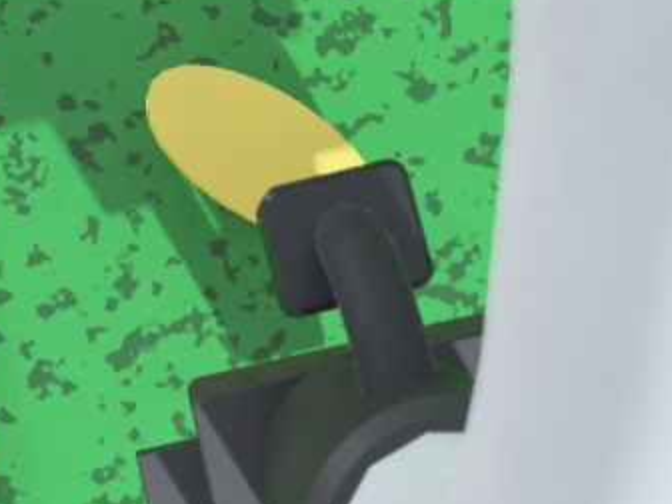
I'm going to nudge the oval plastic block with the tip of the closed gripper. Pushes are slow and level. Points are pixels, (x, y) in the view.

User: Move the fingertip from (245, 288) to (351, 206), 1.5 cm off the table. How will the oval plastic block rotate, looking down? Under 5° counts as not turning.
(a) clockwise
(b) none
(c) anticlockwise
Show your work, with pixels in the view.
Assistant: In the view, it goes mostly right.
The center of mass is at (259, 155).
The push's line passes below the center of mass.
Pushing right, below the center of mass, turns it counterclockwise.
Answer: c
